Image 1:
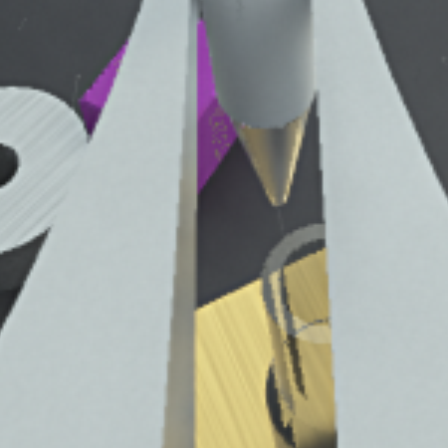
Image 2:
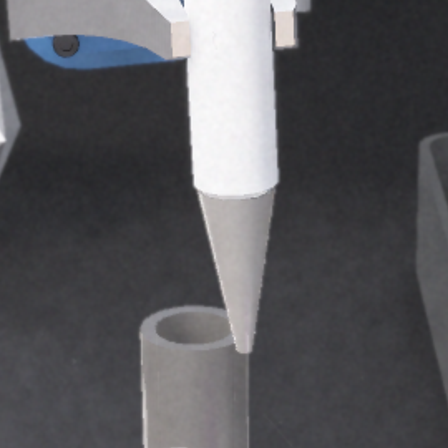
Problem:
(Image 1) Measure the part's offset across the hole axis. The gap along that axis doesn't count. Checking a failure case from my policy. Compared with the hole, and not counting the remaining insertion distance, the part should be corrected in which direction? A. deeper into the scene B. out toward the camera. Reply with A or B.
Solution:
B
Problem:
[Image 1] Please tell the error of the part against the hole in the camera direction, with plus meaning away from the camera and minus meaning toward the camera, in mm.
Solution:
+12 mm
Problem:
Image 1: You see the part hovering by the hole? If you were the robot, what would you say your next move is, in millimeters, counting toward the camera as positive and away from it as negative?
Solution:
+12 mm
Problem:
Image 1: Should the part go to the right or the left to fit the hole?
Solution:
It should go to the right.
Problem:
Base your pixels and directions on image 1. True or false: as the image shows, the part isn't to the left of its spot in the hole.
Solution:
False
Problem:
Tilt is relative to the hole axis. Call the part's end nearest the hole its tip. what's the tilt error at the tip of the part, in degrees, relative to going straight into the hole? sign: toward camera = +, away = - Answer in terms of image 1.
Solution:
-2°
